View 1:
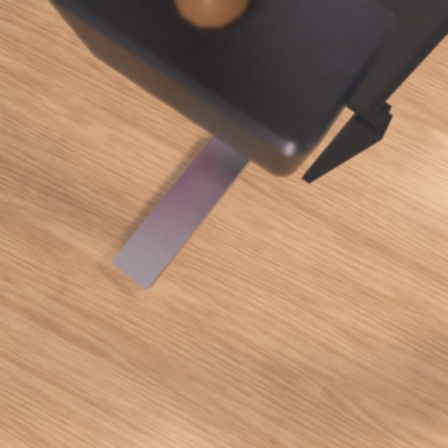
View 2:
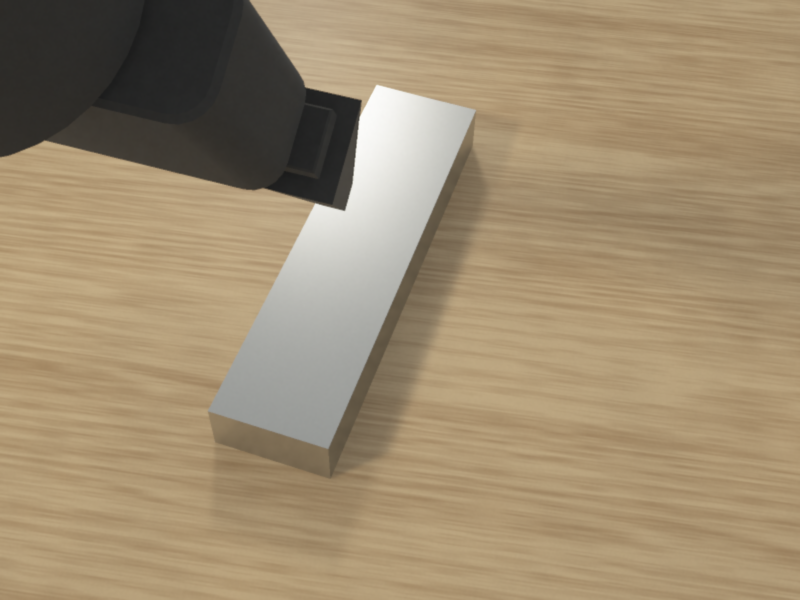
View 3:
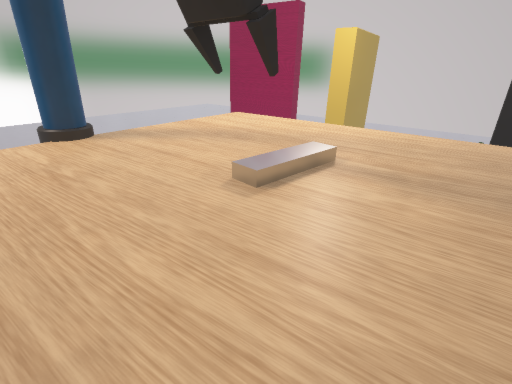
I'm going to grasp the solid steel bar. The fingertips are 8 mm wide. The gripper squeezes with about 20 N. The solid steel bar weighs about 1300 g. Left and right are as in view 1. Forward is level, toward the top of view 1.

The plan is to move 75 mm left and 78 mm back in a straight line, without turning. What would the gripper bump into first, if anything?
Nothing
